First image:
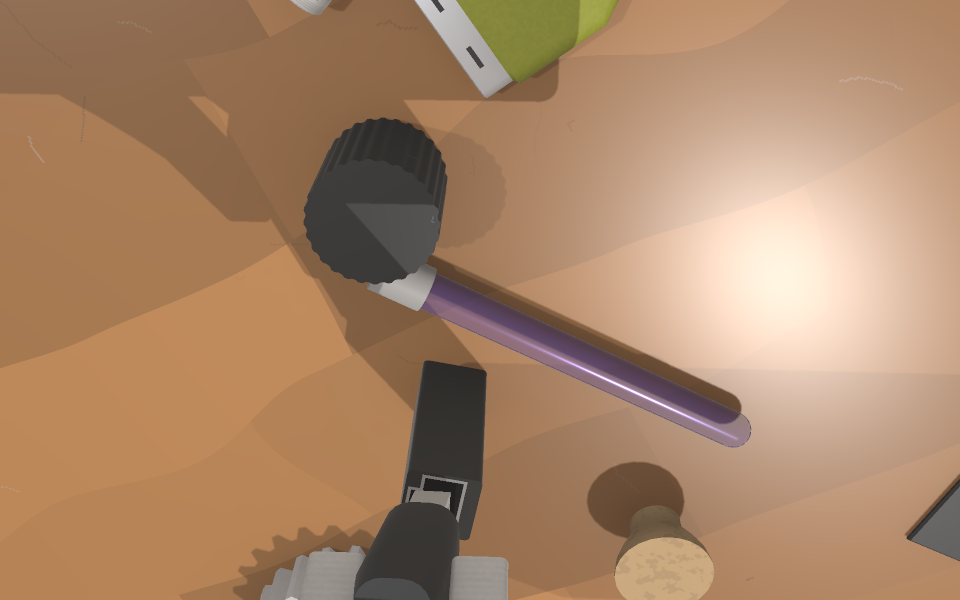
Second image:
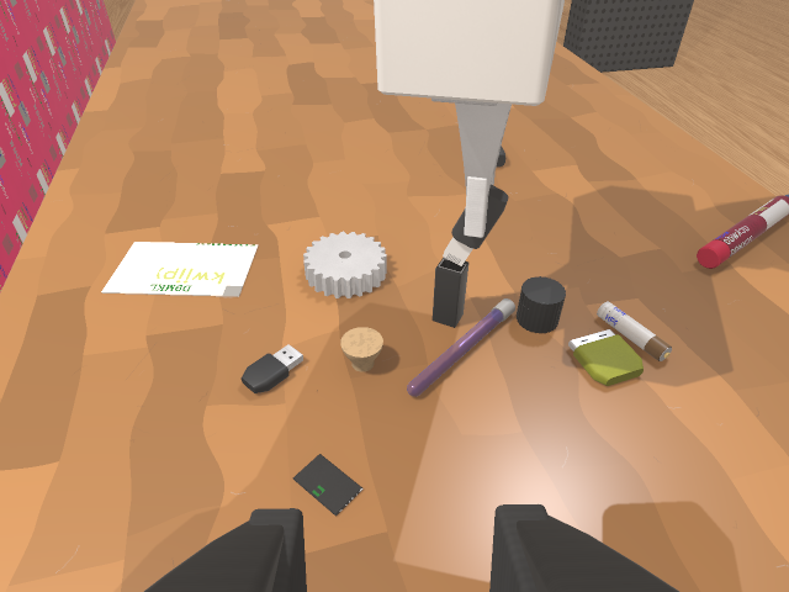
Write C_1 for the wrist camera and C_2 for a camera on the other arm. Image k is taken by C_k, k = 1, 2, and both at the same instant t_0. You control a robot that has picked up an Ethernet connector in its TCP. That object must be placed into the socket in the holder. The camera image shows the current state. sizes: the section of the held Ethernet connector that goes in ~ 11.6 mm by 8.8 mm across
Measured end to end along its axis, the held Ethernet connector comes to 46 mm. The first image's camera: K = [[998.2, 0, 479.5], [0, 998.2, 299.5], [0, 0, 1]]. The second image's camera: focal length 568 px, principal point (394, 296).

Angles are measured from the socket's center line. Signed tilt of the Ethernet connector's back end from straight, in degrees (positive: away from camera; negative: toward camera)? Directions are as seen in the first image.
-22°
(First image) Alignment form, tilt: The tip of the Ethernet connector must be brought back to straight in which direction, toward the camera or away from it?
The tip must be brought back 22° toward the camera.
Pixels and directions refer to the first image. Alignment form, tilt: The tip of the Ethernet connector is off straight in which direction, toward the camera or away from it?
The tip is off straight by 22° away from the camera.
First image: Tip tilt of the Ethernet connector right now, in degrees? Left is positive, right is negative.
-5°
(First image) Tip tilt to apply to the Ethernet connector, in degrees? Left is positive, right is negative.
+5°
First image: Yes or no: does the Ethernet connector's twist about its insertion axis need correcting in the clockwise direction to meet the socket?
Yes
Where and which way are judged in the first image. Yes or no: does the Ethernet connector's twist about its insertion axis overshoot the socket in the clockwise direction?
No
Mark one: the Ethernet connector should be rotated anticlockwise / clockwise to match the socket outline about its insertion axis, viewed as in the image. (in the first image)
clockwise
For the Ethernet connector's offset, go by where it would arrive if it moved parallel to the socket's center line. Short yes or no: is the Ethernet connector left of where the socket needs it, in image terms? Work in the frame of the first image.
Yes
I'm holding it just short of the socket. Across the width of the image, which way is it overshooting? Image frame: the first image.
To the left.
